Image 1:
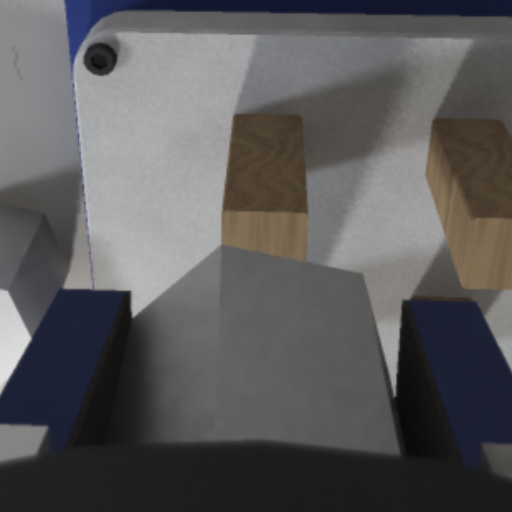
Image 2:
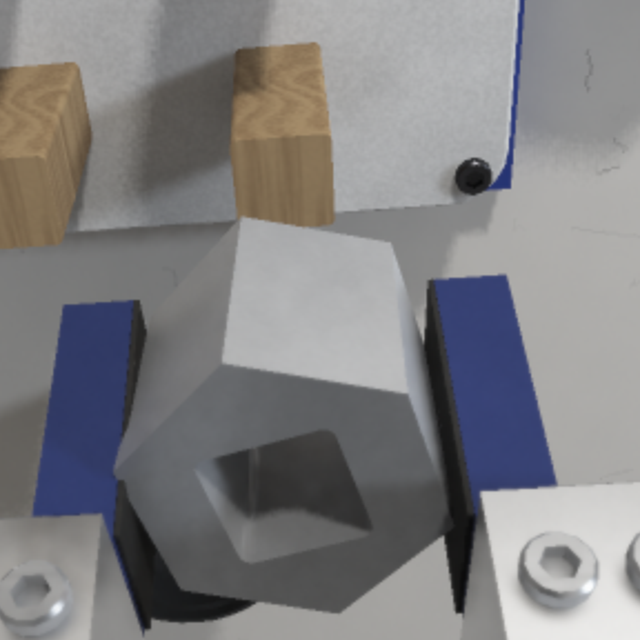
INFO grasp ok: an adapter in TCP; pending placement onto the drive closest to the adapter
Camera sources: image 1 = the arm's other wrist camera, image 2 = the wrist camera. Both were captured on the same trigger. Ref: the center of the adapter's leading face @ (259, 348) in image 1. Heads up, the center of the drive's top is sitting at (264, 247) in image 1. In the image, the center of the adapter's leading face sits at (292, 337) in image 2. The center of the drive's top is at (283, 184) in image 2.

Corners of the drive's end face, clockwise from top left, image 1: (221, 210), (308, 213), (305, 283), (221, 281)
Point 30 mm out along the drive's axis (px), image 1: (259, 403)
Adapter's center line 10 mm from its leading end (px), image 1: (261, 419)
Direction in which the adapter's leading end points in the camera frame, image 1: [0.00, -0.48, 0.88]
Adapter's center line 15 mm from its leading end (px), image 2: (288, 418)
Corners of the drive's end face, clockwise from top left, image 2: (229, 141), (331, 133), (335, 225), (238, 232)
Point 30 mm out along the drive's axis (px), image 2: (288, 314)
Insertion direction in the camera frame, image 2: [0.00, -0.63, 0.78]
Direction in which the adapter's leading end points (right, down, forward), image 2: [0.05, -0.60, 0.80]
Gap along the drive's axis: 27 mm
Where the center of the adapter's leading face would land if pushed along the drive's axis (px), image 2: (287, 221)
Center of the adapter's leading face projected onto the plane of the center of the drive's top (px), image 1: (263, 218)
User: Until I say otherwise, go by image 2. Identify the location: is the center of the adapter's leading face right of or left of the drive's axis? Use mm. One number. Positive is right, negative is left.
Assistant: 0
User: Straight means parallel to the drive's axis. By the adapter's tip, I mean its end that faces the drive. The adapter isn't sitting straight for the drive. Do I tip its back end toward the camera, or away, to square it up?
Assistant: Away
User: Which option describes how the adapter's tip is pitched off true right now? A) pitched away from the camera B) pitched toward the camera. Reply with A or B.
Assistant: A
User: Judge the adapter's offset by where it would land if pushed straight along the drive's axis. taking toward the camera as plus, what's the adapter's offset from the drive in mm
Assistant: -5 mm
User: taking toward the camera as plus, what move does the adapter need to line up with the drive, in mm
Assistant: +5 mm
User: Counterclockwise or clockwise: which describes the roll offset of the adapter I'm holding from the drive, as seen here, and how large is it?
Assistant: Counterclockwise, 16°.
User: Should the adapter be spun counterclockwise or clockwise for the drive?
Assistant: Clockwise
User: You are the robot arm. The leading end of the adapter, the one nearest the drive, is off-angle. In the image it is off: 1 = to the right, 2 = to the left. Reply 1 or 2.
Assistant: 1
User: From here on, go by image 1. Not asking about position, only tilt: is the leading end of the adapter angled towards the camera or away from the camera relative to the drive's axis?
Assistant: Towards
